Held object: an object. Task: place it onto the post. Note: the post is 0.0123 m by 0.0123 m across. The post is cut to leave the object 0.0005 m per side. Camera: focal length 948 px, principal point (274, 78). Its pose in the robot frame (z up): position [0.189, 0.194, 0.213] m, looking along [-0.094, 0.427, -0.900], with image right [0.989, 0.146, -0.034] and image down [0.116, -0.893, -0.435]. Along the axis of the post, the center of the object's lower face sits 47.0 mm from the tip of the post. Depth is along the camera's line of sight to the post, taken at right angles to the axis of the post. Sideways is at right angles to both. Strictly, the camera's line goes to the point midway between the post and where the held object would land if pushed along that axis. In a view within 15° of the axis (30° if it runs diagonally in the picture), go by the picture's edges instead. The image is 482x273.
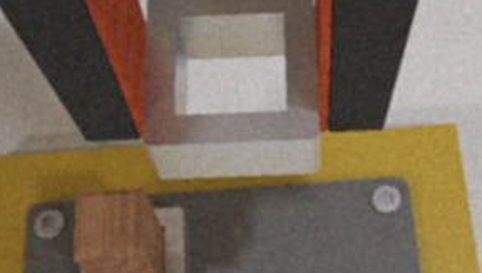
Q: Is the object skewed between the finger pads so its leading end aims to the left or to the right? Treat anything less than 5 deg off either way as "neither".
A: neither
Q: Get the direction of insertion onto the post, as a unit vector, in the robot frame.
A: [0.00, 0.00, -1.00]
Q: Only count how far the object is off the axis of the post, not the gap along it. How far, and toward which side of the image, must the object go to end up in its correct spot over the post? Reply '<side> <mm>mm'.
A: left 24.5mm
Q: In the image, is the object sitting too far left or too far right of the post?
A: Right
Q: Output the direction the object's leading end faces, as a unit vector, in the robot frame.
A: [0.00, 0.00, -1.00]
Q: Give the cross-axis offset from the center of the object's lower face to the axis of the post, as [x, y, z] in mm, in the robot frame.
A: [-25.7, -5.0, 0.0]
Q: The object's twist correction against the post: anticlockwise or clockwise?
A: The twist correction is anticlockwise.
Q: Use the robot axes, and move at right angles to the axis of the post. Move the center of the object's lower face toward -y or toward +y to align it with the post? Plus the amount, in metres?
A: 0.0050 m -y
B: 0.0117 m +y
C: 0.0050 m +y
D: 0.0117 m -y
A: A
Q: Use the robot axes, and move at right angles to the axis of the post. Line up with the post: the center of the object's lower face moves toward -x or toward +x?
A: -x
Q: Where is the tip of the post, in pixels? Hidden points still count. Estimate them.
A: (107, 220)
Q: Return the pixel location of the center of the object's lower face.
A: (236, 102)
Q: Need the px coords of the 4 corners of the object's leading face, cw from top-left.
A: (160, 36), (312, 30), (319, 174), (156, 180)
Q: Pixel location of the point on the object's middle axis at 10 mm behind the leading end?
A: (231, 68)
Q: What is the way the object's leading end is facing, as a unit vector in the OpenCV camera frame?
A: [0.03, 0.44, 0.90]
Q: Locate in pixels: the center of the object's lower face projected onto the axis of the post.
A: (39, 113)
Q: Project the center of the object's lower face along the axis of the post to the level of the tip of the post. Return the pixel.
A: (255, 212)
